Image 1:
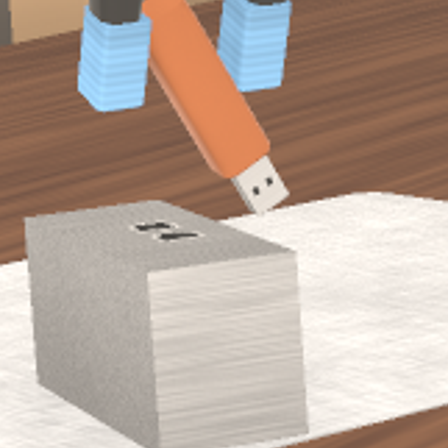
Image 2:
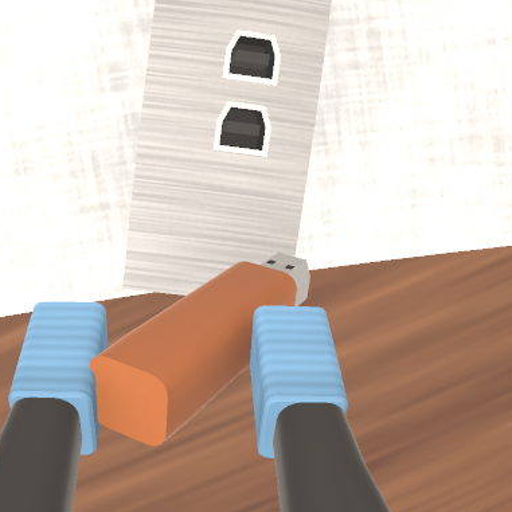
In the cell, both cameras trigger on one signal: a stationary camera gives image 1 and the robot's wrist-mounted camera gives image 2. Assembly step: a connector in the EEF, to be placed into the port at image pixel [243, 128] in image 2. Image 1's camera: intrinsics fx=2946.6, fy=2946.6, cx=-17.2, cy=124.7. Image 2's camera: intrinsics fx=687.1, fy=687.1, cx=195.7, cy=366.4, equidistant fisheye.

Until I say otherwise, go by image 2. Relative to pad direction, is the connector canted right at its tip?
Yes
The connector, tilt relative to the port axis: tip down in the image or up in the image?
Up
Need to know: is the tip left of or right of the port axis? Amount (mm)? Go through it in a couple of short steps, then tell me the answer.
Tip at (290, 274), port at (243, 128)
Gap along the axis ≈ 9.7 mm
Pushed straight in, it lands at (283, 263)
Its miss has a component of 42.1 px right
Scale that way ≈ 5.14 px/mm
Offset = 42.1 / 5.14 = 8.2 mm
Final answer: 8.2 mm right
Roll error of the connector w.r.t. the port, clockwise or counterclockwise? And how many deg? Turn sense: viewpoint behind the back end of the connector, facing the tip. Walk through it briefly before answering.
Across its tip, its midline runs from (270, 268) to (310, 279)
Matched to the port, that would run from (270, 268) to (310, 279)
So it's rolled about 0°
Final answer: 0°
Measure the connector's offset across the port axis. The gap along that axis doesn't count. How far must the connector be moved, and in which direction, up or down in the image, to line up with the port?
26.5 mm up
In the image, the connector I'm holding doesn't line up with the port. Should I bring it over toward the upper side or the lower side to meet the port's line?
upper
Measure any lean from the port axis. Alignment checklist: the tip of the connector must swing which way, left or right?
left
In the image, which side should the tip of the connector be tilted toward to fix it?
Left
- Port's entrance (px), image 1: (176, 235)
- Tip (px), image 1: (266, 201)
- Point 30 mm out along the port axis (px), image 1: (165, 99)
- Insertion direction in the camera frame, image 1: [0.08, 0.99, 0.14]
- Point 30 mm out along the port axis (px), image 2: (260, 128)
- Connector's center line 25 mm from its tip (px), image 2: (227, 322)
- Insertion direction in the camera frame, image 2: [-0.02, -0.34, 0.94]
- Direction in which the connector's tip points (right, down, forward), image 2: [0.50, -0.41, 0.76]
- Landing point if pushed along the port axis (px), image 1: (270, 246)
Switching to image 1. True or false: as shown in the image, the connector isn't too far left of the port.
True
